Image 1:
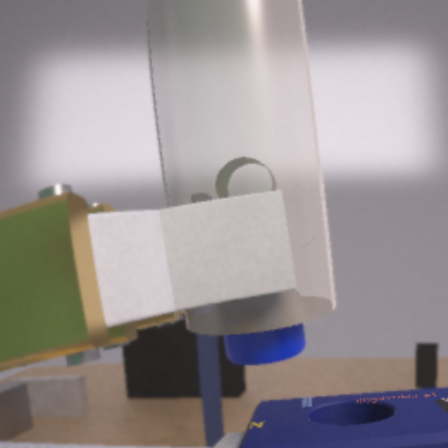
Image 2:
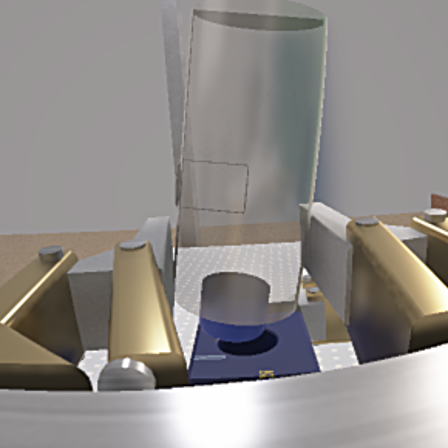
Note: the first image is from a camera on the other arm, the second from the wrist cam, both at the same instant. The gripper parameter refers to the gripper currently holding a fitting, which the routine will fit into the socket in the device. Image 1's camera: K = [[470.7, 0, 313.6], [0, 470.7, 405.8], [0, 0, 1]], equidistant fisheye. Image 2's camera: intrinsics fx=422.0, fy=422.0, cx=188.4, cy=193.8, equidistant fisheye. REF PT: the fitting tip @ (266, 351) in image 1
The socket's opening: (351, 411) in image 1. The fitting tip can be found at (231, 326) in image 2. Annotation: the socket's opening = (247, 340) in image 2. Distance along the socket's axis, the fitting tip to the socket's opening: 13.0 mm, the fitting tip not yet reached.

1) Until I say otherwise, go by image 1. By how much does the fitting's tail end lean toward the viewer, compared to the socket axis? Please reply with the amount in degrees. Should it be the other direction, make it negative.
9
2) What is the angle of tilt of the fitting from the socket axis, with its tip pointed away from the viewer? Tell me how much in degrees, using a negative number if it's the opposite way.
9
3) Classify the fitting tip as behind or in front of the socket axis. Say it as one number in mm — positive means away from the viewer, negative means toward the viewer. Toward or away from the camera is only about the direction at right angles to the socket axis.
4
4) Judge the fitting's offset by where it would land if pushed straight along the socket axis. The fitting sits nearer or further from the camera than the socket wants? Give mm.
Further, 4 mm.
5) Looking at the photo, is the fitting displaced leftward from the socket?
Yes
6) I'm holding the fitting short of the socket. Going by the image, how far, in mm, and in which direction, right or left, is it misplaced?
16 mm, left
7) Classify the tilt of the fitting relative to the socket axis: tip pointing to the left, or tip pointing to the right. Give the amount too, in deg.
2° right
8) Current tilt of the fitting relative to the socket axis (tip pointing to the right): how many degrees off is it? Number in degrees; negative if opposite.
2
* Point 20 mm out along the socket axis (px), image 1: (345, 313)
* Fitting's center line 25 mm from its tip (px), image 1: (249, 231)
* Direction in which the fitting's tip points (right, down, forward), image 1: [0.11, 0.90, 0.41]
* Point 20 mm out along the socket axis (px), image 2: (243, 277)
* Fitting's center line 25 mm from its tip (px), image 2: (242, 229)
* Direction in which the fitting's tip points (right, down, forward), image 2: [-0.07, 0.98, 0.18]
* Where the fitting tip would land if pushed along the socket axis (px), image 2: (234, 370)
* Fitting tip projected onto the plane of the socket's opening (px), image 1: (272, 412)
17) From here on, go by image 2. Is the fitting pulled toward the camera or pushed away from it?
pulled
